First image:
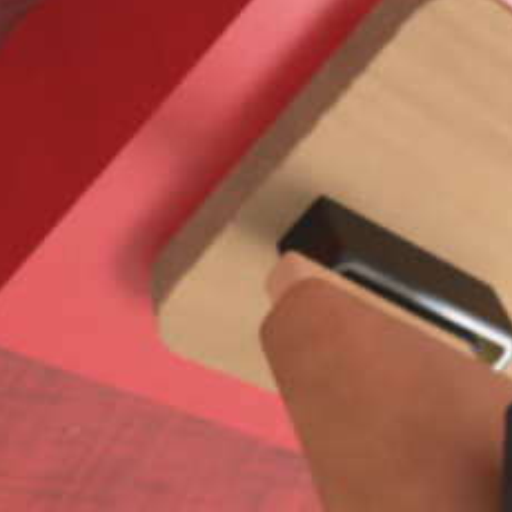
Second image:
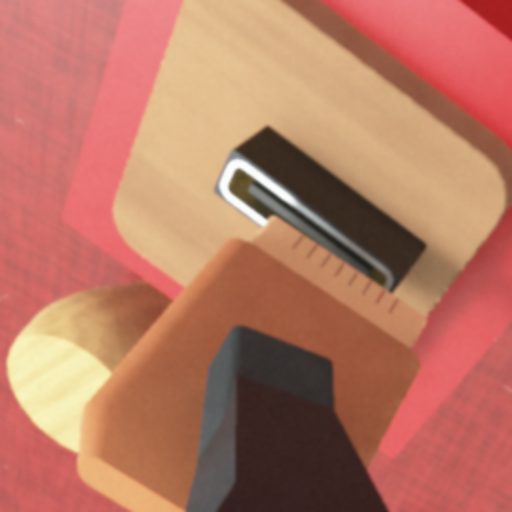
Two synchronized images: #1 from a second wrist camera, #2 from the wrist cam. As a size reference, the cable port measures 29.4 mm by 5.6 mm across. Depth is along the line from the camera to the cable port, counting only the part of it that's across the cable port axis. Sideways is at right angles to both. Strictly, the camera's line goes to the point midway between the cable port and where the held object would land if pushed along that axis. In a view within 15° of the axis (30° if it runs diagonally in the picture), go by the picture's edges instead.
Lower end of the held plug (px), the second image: (345, 275)
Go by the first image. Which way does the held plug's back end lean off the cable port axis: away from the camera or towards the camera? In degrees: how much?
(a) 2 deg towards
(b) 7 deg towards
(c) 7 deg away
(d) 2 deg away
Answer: b
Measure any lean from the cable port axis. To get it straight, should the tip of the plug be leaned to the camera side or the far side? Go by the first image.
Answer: Lean it 7° to the camera side.
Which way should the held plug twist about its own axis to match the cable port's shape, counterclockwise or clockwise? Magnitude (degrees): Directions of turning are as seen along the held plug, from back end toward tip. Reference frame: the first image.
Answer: 0 deg
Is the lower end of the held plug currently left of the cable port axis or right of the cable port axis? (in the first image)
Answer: Left
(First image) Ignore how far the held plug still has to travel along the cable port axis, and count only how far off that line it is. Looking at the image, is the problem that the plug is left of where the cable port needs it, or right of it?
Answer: It's left of it.
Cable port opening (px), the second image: (306, 233)
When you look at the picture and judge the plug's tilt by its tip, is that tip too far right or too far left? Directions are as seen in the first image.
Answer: The tip is too far left.
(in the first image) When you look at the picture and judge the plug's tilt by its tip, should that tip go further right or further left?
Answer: The tip should go further right.
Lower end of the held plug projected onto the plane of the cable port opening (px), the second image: (353, 267)
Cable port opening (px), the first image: (418, 326)
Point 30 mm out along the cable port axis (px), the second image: (208, 328)
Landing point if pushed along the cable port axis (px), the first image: (365, 301)
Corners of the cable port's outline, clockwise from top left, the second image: (236, 163), (390, 277), (374, 300), (224, 190)
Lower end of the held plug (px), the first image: (371, 317)
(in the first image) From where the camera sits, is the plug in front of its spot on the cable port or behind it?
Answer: in front
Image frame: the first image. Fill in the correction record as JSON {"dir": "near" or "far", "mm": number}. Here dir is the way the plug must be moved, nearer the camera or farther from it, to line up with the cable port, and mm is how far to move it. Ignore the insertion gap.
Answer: {"dir": "far", "mm": 7.8}
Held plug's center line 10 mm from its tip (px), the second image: (319, 315)
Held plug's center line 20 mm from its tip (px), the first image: (432, 424)
